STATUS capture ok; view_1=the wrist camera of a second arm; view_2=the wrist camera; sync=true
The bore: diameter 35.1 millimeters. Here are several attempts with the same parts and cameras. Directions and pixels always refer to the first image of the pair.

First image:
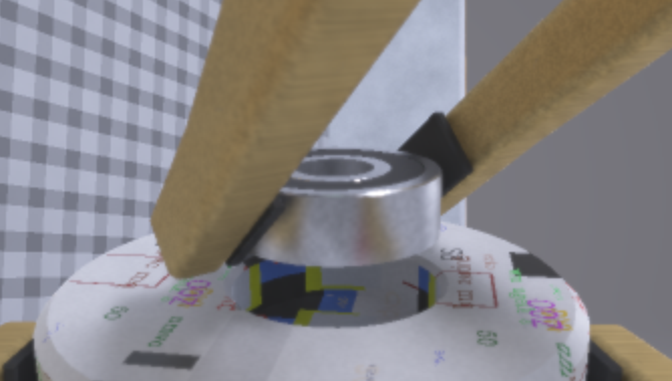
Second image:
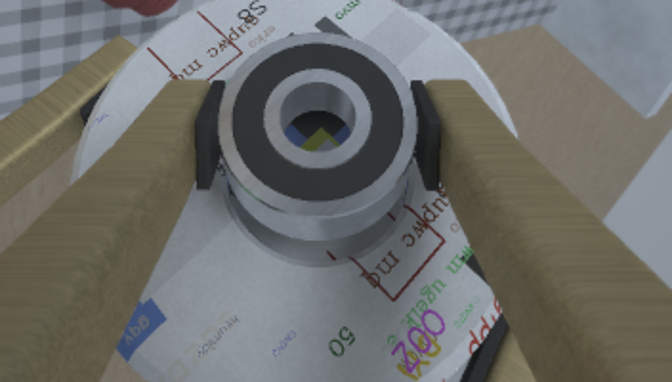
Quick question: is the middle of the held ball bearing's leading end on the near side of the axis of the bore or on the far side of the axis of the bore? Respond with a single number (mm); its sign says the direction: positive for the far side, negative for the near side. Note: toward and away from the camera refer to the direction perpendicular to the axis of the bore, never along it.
0.0
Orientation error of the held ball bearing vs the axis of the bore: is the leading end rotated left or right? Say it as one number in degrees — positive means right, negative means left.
0
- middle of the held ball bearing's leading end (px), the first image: (334, 229)
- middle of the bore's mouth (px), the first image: (335, 278)

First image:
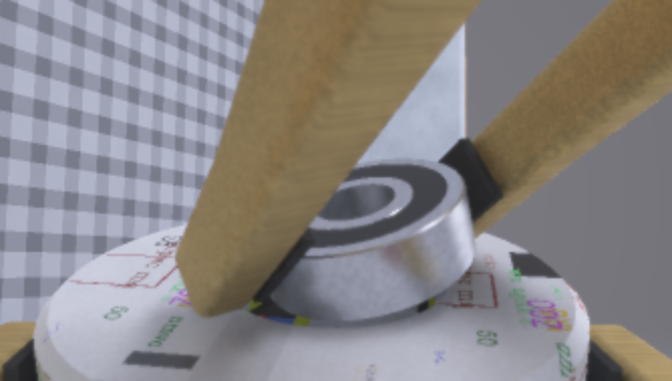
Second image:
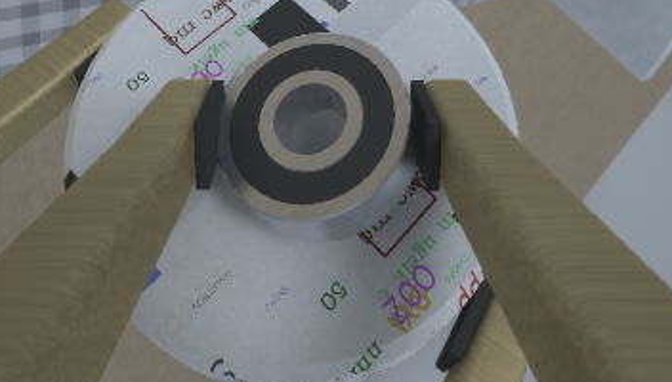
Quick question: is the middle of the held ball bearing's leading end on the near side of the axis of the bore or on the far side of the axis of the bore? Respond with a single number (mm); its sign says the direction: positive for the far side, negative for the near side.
-3.0
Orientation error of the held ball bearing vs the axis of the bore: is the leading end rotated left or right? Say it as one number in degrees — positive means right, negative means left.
13
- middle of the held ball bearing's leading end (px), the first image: (369, 259)
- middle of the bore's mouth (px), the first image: (335, 278)

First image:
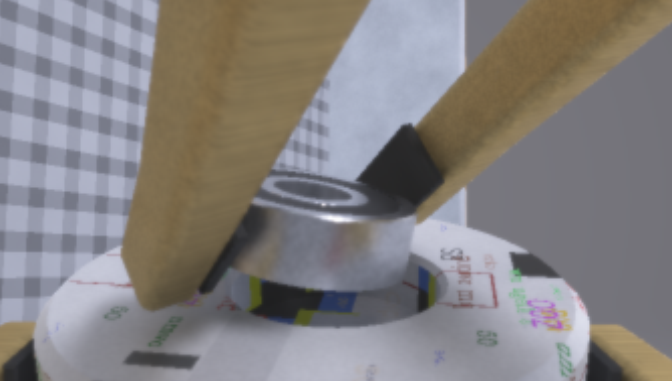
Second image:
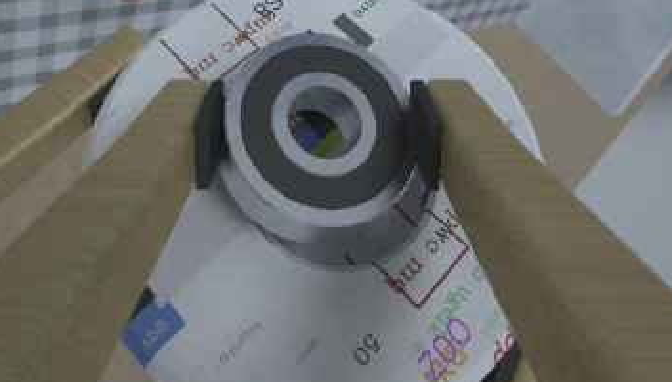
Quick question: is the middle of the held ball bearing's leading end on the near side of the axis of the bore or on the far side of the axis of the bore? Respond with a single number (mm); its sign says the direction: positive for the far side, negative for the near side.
-1.8
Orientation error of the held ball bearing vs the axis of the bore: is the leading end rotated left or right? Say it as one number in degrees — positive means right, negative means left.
-10
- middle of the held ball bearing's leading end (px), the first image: (302, 252)
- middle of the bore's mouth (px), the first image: (335, 278)

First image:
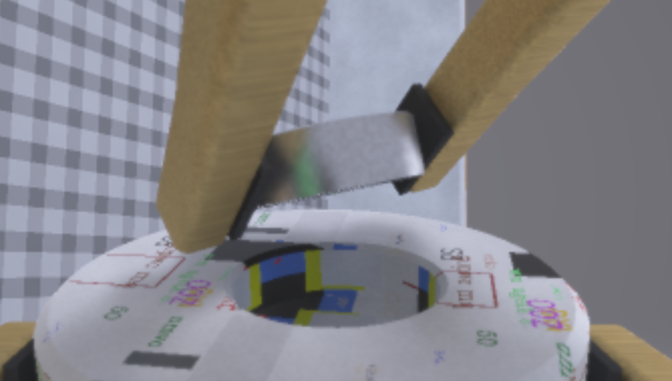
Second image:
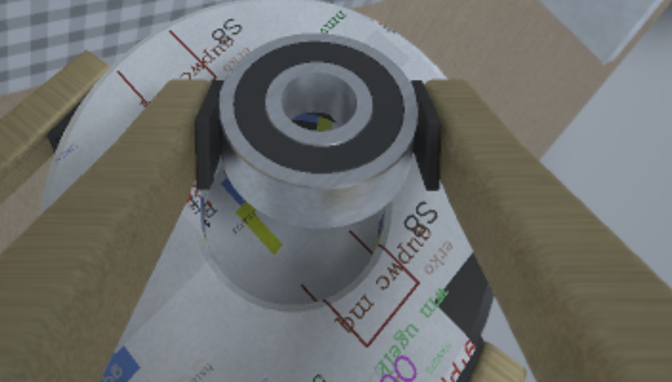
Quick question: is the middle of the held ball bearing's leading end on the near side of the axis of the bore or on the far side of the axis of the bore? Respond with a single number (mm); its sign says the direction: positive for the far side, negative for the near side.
8.1
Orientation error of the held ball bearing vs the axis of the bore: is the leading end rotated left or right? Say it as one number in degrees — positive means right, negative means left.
11
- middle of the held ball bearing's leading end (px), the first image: (328, 193)
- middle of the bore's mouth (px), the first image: (335, 278)

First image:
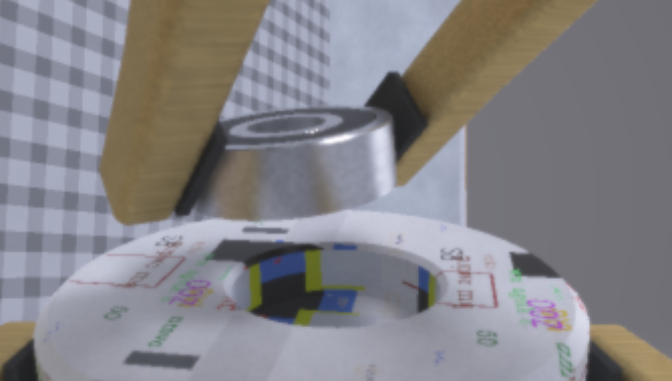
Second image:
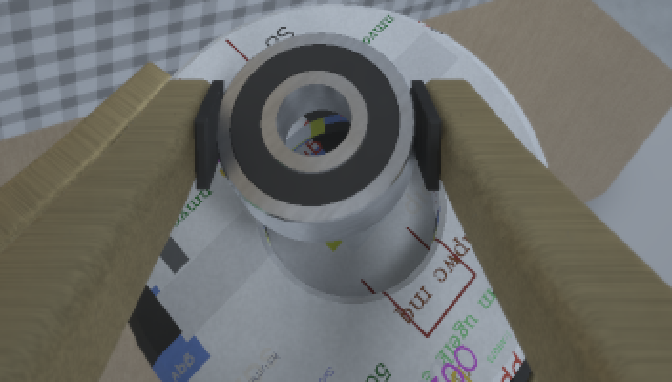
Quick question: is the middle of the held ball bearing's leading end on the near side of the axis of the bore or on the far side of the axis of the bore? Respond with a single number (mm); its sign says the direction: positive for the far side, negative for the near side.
1.4
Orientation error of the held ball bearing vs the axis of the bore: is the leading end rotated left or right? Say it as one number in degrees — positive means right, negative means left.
5
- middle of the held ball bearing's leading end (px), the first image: (292, 187)
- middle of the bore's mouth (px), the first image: (335, 278)
